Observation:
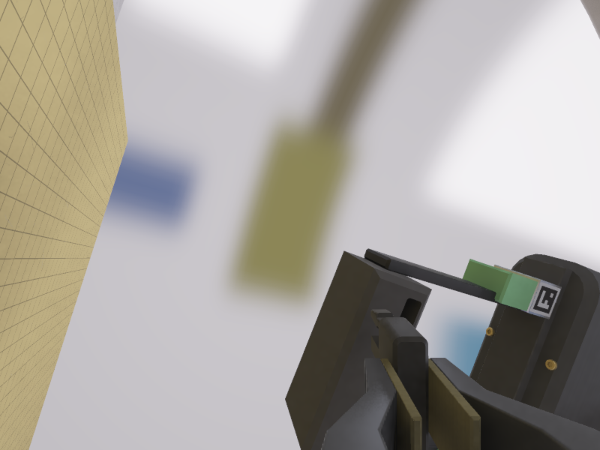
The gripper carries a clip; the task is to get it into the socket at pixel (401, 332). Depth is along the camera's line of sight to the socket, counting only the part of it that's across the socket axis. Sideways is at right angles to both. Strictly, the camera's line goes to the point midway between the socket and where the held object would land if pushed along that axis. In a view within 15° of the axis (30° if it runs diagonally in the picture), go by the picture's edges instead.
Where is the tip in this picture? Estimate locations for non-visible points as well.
(379, 342)
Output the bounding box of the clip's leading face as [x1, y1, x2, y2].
[370, 309, 387, 374]
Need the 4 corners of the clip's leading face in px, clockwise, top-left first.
(370, 309), (387, 309), (387, 374), (371, 374)
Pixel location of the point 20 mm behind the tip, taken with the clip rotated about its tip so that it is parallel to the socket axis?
(408, 371)
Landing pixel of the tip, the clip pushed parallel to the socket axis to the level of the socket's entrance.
(372, 335)
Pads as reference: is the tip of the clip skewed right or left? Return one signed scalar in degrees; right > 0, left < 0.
0
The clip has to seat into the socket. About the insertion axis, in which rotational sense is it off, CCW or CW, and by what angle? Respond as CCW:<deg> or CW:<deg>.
CCW:22
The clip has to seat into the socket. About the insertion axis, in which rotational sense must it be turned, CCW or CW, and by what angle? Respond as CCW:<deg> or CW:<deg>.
CW:22
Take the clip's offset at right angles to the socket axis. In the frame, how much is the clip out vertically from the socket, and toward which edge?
8 mm, toward the bottom edge
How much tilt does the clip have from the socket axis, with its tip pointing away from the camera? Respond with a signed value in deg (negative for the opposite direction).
+14
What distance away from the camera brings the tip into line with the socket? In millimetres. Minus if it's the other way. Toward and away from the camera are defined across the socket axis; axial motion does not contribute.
+9
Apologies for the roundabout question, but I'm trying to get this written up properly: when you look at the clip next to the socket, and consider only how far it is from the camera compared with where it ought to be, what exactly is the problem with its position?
It's too close to the camera
